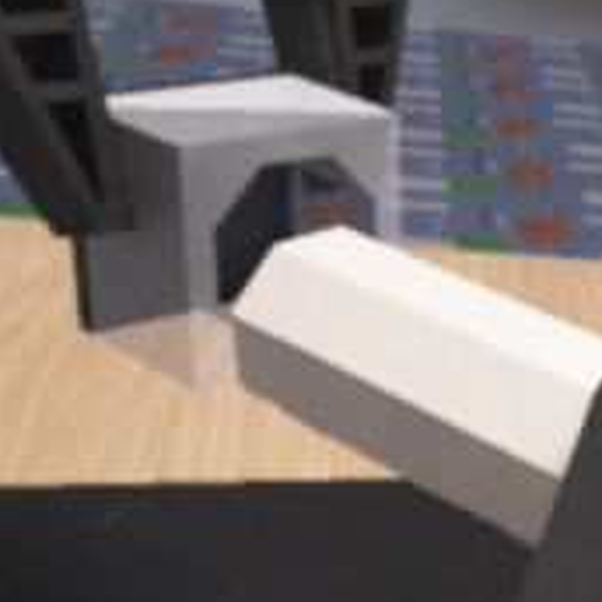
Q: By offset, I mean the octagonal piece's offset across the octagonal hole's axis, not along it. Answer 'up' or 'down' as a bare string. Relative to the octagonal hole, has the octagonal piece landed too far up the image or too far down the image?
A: down

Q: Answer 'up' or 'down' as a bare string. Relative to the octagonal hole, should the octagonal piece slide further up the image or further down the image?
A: up

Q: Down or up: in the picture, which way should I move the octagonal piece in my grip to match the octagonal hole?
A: up

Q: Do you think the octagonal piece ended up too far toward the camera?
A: Yes

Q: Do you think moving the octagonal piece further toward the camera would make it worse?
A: Yes
